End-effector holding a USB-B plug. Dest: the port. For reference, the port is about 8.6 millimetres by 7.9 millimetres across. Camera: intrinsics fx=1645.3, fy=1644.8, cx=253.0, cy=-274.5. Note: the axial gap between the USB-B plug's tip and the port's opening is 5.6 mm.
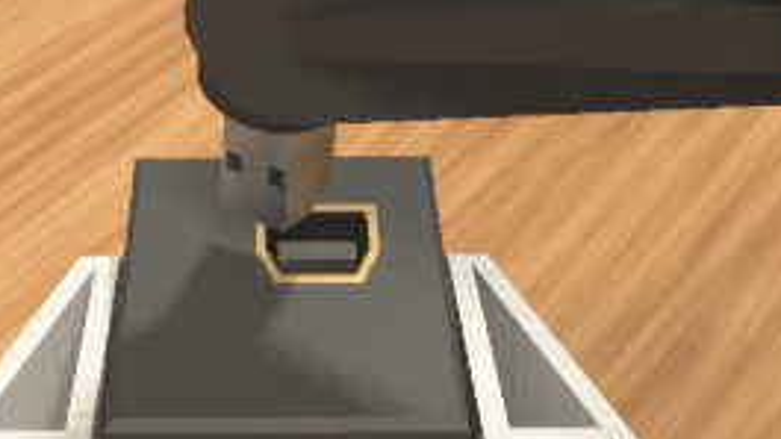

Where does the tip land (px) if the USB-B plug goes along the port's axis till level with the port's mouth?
(269, 247)
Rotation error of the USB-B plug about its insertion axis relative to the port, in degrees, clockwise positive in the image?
+23
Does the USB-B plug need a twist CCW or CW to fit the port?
It needs a 23° twist CCW.
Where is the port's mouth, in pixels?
(317, 243)
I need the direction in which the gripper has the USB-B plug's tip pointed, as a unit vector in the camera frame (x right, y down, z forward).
[-0.06, 0.87, 0.49]
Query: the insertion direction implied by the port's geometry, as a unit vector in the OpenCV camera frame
[0.01, 0.92, 0.39]
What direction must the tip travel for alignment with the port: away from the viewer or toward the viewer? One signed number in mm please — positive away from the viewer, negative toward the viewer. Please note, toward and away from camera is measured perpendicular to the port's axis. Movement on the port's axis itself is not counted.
0.5
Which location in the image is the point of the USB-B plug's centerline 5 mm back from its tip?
(272, 146)
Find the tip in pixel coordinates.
(268, 192)
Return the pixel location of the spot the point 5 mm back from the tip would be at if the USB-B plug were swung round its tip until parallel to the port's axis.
(268, 141)
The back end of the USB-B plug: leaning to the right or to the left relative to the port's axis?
Right
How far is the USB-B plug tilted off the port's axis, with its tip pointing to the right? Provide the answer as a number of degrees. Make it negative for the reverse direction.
-4
